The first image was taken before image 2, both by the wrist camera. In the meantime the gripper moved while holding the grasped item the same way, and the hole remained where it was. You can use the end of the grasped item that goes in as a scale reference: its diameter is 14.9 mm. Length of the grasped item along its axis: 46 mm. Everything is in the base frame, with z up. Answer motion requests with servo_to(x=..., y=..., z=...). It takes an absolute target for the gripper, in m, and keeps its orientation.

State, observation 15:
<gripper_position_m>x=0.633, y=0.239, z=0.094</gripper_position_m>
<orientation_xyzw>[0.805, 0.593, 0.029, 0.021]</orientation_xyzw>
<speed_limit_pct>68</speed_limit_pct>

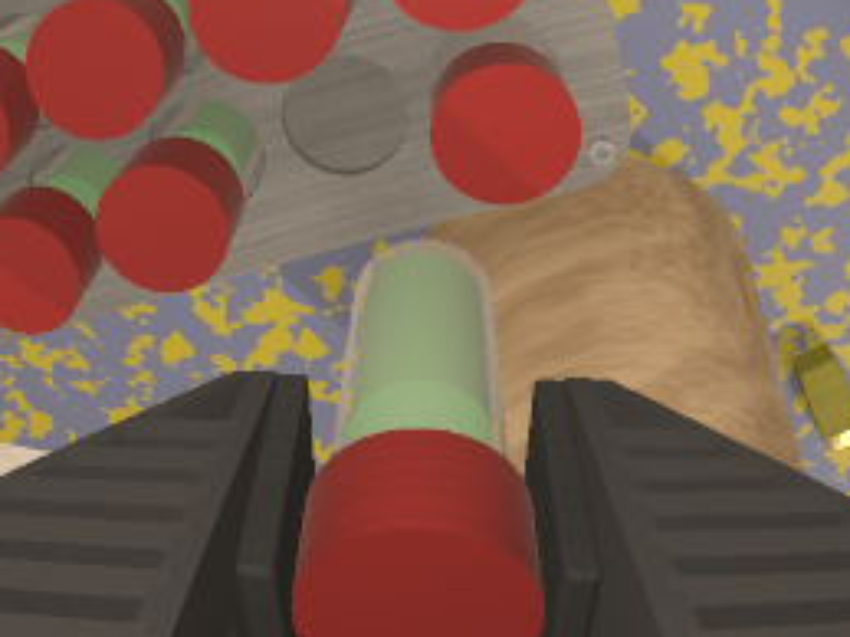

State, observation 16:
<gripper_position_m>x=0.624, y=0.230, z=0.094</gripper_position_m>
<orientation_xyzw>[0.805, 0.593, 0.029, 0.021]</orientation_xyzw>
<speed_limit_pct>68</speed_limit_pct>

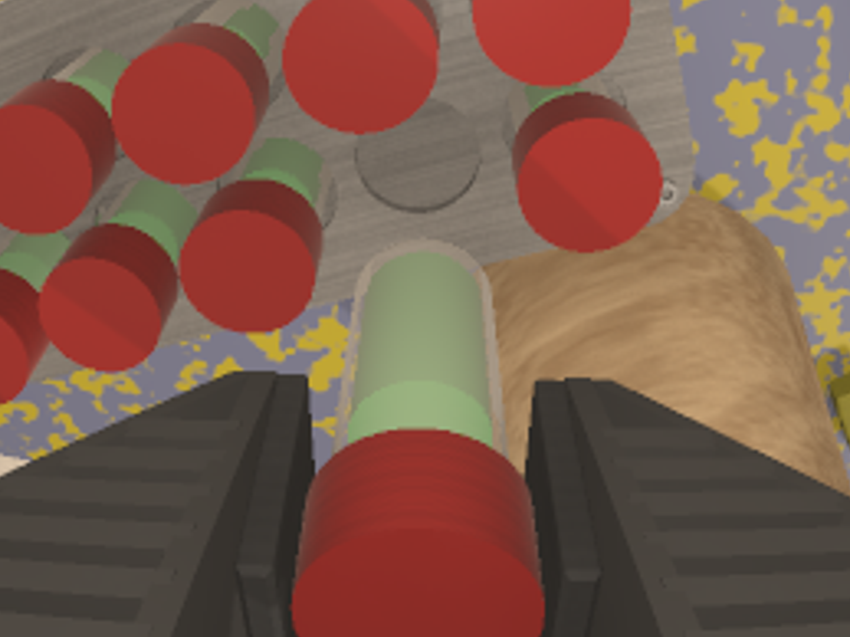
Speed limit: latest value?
68%

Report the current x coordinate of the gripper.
0.624 m

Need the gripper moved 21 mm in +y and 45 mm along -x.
servo_to(x=0.579, y=0.251, z=0.094)
